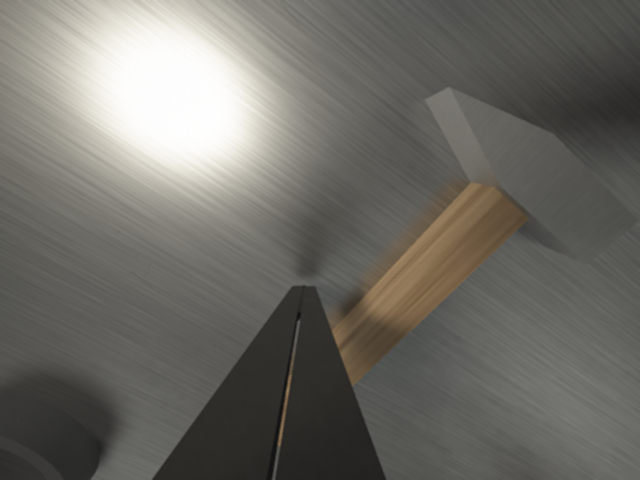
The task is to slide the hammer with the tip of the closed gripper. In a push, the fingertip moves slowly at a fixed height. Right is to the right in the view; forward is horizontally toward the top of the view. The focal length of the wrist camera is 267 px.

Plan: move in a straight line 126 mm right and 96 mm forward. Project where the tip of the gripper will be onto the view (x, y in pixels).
[607, 82]

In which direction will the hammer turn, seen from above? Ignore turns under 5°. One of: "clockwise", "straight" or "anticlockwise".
clockwise

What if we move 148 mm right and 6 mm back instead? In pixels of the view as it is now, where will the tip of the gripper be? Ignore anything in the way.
[583, 302]

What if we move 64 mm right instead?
[424, 290]
